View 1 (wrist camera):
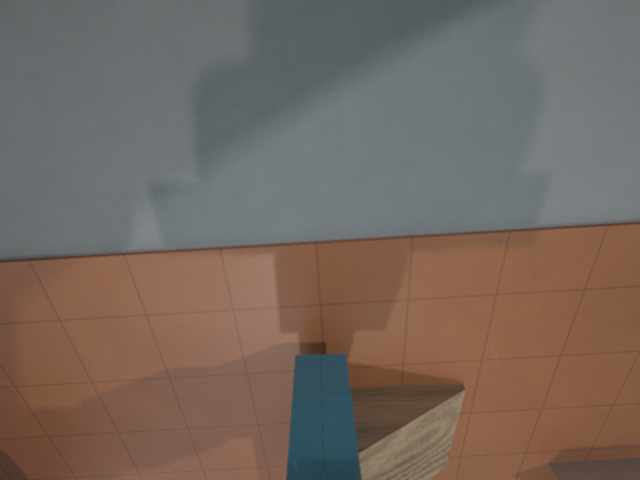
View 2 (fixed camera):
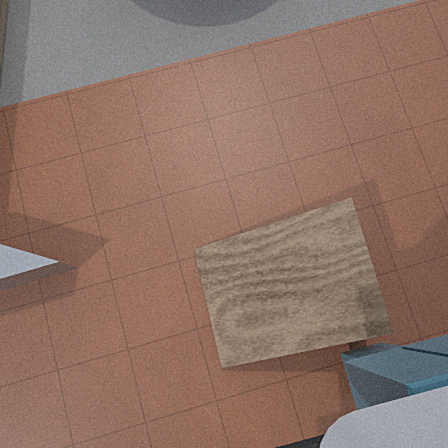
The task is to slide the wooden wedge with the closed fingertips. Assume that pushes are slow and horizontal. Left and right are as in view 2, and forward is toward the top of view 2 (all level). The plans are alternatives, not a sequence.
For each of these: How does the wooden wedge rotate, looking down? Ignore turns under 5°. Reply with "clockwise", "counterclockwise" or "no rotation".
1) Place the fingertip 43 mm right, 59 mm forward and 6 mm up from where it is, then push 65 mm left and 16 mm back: no rotation
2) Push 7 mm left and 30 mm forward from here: counterclockwise
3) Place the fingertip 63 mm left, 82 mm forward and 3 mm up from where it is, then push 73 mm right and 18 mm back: clockwise
